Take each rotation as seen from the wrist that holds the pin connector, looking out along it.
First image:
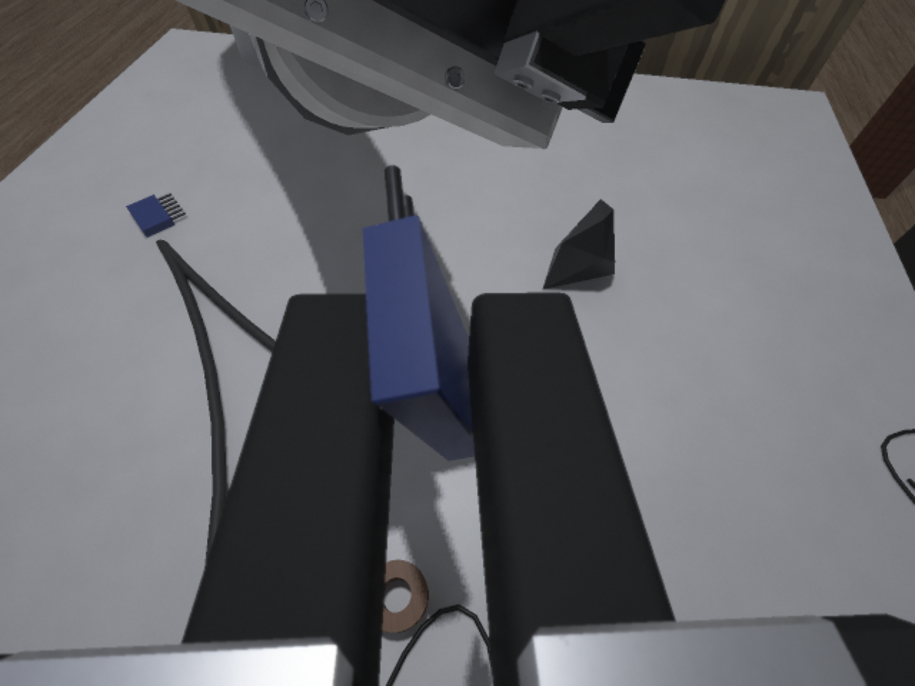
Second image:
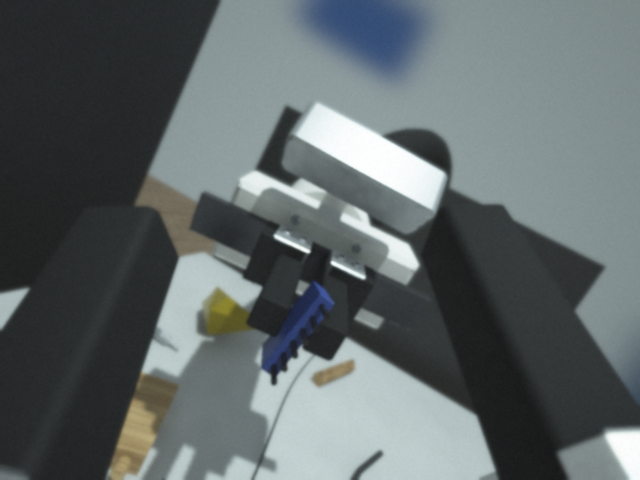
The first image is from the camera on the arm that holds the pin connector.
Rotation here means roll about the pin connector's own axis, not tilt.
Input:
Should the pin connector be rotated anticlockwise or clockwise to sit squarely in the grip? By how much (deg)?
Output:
13 deg clockwise
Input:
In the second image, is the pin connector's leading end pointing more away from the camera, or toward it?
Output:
Toward
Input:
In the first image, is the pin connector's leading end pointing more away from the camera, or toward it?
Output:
Away
